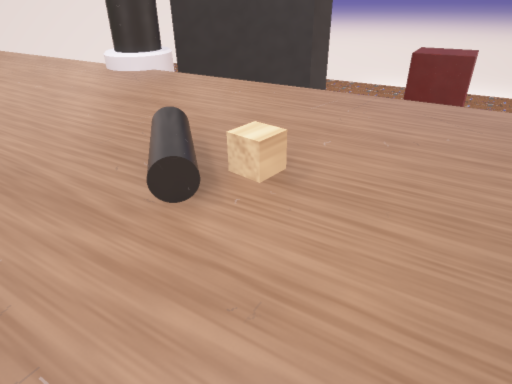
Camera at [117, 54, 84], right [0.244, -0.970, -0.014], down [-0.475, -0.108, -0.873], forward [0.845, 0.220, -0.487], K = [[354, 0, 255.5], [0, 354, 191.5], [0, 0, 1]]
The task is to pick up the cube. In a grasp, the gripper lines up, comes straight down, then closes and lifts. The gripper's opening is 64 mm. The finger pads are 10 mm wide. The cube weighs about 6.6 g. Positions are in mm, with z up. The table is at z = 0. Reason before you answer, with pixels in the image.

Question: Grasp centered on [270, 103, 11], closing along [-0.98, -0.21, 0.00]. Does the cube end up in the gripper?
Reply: Open fingertips: [230, 193] and [241, 138]
Their height above the table: 11 mm
Way in: clear.
The fingers overlap it by 11 mm from their tips.
They only catch its edge, so the first finger pushes it aside.
Answer: No.
